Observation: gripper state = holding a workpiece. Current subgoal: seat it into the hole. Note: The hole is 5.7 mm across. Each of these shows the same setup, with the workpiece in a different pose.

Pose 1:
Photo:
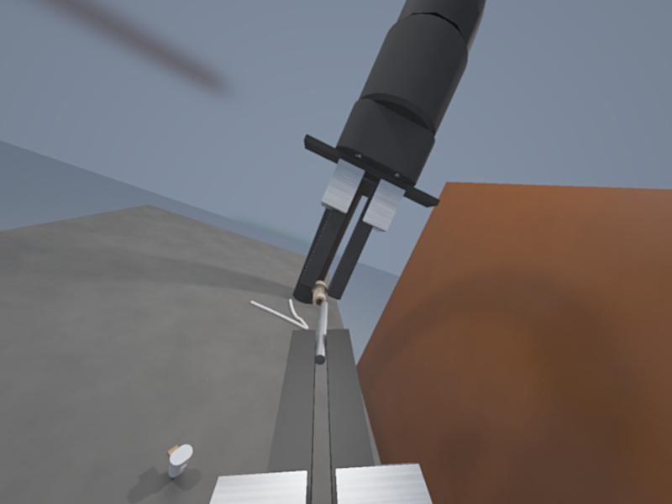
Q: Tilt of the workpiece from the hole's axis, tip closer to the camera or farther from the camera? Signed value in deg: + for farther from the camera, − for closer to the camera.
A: 0.3
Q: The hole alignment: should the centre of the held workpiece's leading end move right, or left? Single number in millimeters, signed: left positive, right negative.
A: 3.9
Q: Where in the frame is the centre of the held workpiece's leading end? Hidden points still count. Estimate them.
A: (324, 304)

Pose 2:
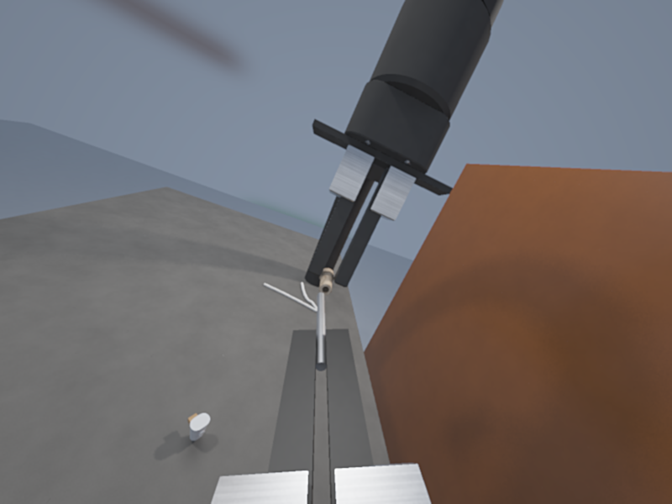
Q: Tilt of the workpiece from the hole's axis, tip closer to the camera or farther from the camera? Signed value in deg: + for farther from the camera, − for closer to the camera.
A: -4.1
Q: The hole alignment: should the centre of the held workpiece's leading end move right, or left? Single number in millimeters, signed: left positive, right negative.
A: -3.1
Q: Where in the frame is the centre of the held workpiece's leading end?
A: (320, 295)

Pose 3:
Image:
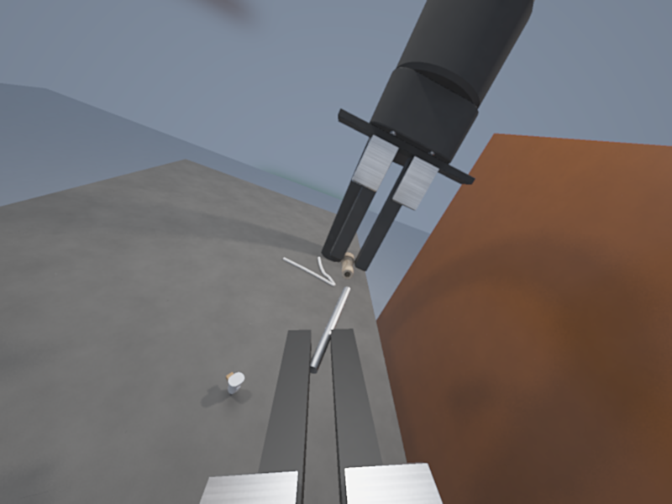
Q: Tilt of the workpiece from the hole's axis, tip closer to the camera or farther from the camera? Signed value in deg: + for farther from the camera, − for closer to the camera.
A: -4.9
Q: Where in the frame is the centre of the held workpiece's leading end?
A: (347, 289)

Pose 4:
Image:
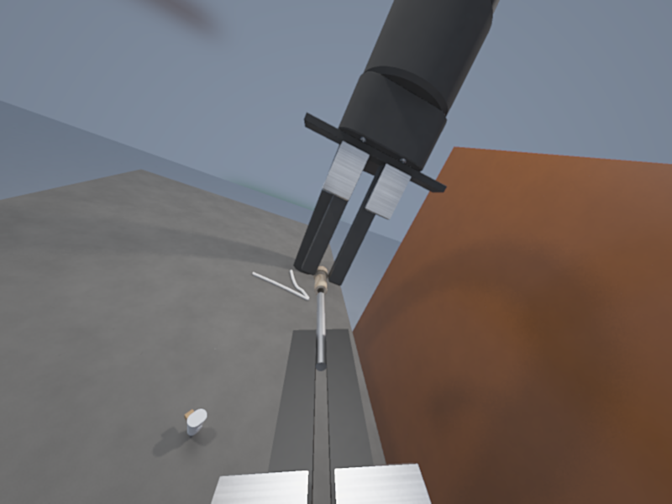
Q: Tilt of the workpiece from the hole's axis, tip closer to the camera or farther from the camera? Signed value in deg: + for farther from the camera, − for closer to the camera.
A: 0.0
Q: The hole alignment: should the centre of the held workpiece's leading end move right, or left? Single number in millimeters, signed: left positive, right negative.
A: 0.0
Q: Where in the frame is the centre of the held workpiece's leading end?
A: (320, 295)

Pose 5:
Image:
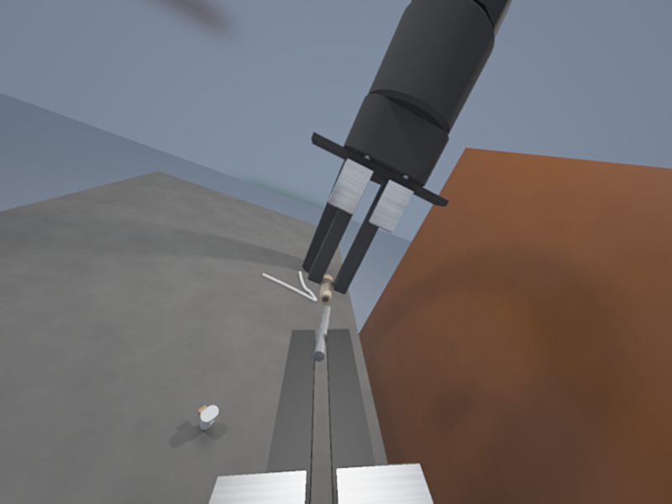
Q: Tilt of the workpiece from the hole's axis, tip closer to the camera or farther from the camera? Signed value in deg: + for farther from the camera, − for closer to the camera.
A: 13.5
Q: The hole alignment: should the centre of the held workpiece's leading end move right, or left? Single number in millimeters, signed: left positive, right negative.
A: 1.6
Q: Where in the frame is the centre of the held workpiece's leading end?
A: (327, 309)

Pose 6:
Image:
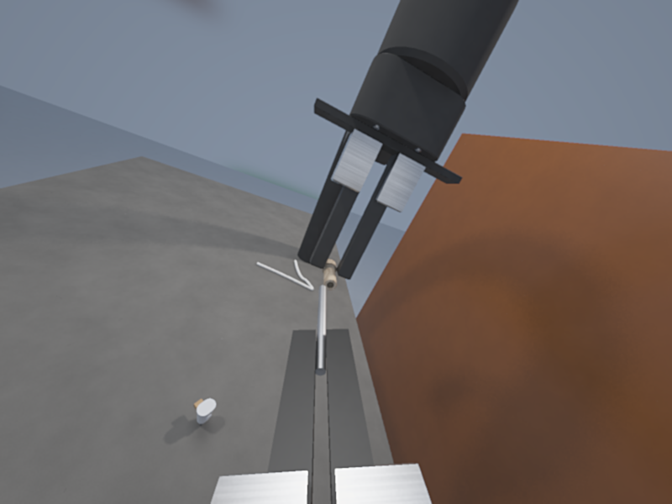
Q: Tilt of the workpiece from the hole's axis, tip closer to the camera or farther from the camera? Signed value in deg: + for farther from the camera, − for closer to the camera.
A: -4.8
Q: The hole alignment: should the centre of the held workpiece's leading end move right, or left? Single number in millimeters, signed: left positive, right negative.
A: -5.9
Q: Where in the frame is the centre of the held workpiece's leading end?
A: (322, 288)

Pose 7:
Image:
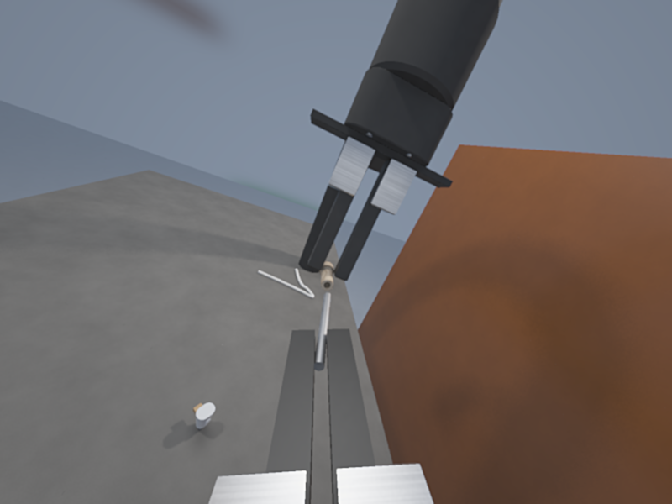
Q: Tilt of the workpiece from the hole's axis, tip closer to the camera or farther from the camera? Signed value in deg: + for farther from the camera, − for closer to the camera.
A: 0.2
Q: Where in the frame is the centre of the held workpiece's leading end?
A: (327, 295)

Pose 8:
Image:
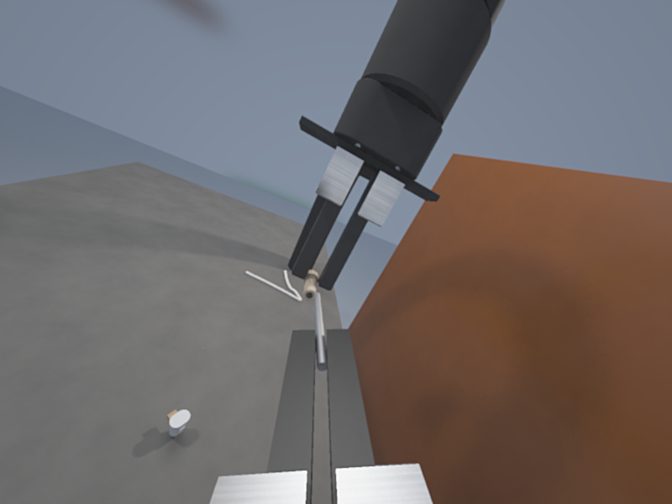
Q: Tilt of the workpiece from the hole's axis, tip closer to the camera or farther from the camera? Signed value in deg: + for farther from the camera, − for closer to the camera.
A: 0.0
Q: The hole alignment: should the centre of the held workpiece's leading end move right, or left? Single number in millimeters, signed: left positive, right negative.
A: 5.4
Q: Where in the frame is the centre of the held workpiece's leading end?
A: (316, 295)
